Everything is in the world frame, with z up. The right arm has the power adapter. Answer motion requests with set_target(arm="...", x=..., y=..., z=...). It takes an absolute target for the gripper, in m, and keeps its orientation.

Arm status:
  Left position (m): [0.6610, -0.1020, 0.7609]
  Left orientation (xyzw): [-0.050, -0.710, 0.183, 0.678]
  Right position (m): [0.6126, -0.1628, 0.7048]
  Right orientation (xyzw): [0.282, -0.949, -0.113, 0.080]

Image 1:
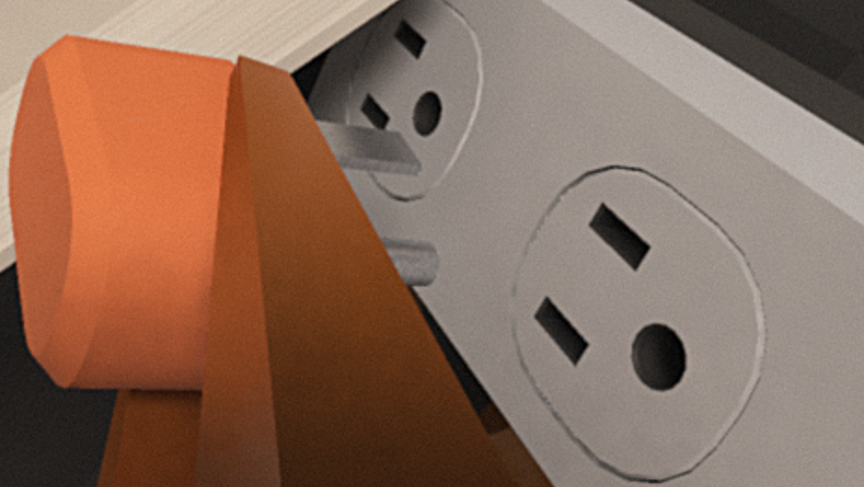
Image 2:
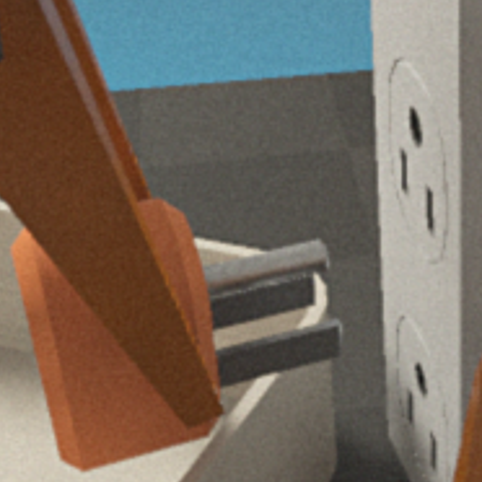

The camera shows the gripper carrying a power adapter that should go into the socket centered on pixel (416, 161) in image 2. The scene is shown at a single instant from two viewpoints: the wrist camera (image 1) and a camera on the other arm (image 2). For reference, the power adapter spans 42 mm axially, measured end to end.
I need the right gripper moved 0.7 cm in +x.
set_target(arm="right", x=0.6196, y=-0.1628, z=0.7048)
